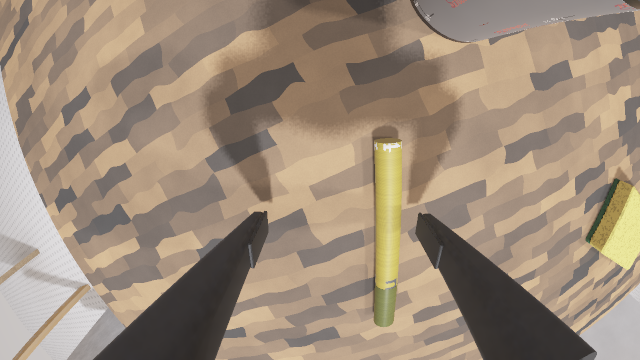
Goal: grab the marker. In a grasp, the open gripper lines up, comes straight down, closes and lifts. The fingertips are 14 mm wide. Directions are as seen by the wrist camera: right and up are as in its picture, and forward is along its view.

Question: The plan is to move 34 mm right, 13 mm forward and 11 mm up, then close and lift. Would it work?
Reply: Yes.
